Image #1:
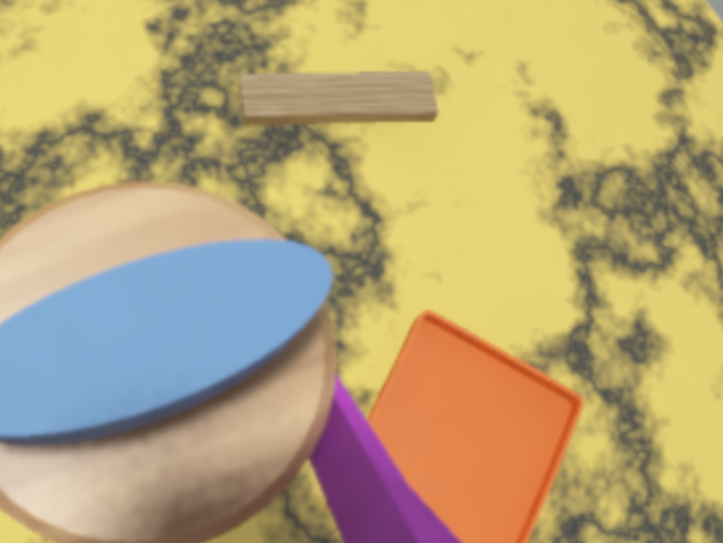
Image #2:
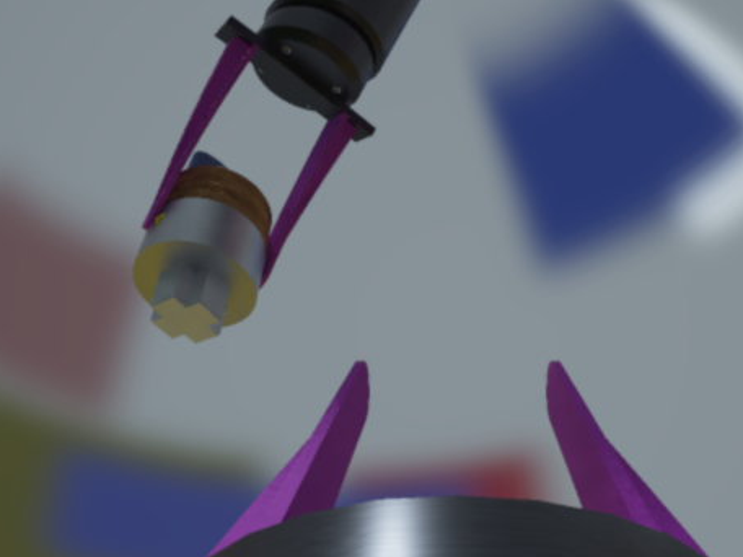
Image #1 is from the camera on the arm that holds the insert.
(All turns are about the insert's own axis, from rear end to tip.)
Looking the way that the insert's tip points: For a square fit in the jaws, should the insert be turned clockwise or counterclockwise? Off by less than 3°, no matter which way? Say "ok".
Clockwise
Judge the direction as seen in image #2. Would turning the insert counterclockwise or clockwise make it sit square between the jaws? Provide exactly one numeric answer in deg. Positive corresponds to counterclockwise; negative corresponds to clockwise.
20
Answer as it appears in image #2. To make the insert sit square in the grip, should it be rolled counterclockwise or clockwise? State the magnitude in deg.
Counterclockwise, 20°
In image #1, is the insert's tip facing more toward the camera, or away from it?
Away
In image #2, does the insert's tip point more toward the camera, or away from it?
Toward
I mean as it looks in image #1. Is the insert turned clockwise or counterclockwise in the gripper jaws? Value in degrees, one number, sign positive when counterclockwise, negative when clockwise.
20
